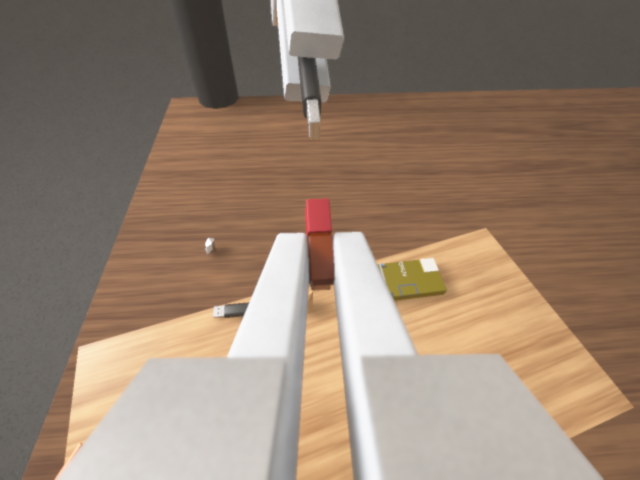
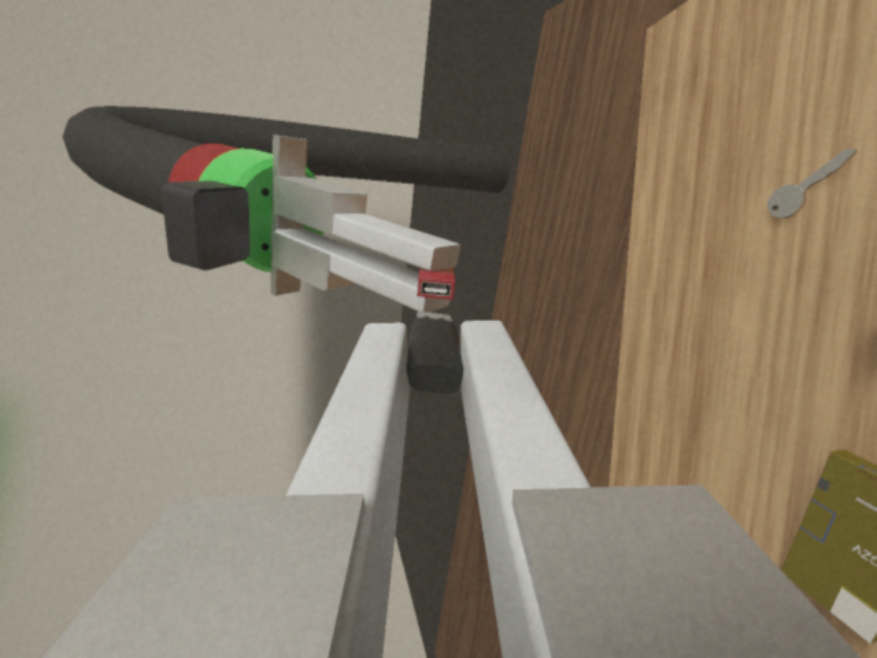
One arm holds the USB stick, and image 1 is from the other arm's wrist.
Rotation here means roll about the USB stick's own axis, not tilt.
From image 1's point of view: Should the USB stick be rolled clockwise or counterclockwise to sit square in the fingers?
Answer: clockwise
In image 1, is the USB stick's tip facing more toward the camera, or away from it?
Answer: toward
